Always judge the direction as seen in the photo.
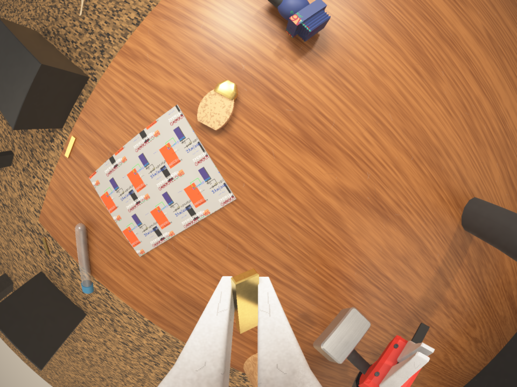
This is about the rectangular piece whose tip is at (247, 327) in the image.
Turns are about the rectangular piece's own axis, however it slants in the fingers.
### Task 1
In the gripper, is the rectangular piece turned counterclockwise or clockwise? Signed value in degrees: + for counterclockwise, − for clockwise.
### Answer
31
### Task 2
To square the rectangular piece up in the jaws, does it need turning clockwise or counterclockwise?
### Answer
clockwise
